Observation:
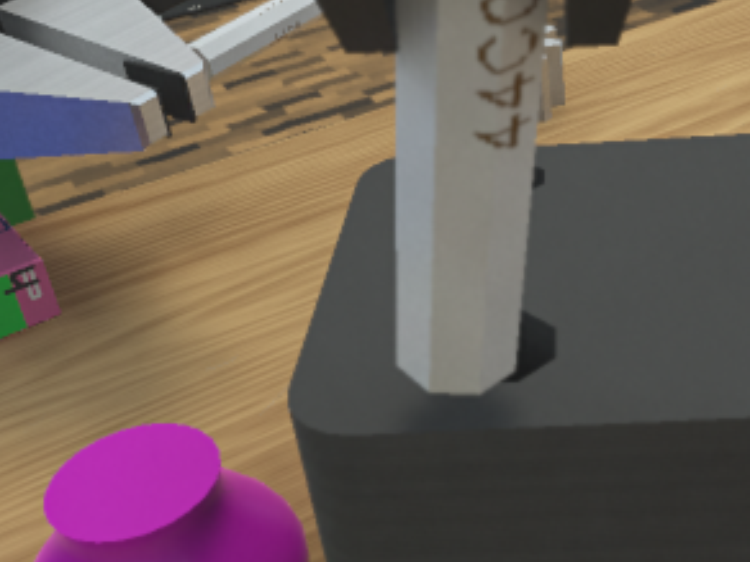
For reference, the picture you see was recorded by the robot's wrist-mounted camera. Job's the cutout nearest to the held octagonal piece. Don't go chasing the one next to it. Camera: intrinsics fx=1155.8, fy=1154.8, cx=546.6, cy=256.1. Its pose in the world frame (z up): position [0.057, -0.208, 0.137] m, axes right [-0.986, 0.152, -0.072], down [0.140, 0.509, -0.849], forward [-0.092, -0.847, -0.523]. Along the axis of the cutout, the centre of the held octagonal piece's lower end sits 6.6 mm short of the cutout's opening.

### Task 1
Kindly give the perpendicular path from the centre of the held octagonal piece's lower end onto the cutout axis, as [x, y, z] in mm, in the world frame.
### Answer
[-4.2, -9.1, 0.0]
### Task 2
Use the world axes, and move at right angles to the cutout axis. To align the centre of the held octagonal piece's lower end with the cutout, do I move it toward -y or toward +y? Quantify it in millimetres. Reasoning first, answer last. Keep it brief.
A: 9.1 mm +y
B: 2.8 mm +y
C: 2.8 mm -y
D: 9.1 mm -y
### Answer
Move to the right ≈ 4.0 mm, along [-1.00, 0.03, 0.00]
Move away from the viewer ≈ 9.2 mm, along [-0.03, -1.00, 0.00]
y: 4.0 × 0.03 + 9.2 × -1.0 = -9.1 mm
Answer: D
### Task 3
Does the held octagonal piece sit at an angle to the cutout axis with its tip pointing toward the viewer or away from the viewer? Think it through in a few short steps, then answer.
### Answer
If it were straight, the held octagonal piece would be seen about 54° from end-on
It's seen about 45° from end-on
Its rear end leans 54 - 45 = 9° toward the viewer, so its tip points away from the viewer
Answer: Away
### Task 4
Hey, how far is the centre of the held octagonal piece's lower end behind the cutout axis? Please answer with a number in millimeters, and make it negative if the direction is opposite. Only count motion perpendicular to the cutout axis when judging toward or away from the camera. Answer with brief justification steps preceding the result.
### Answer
Tip at (457, 350), cutout at (495, 345)
Gap along the axis ≈ 6.6 mm
Pushed straight in, it lands at (464, 403)
Its miss has a component of 53.1 px toward the viewer
Scale that way ≈ 5.76 px/mm
Offset = 53.1 / 5.76 = 9.2 mm
Answer: -9.2
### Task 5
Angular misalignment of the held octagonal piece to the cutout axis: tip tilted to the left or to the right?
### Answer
Left
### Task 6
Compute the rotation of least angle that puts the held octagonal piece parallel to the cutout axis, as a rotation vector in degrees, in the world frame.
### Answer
[10, 7, 0]
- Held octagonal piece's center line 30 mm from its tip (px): (468, 90)
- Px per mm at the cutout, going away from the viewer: 5.4
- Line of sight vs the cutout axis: 54°
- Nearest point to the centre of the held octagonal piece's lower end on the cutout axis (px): (489, 294)
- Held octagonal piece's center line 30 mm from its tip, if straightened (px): (417, 65)
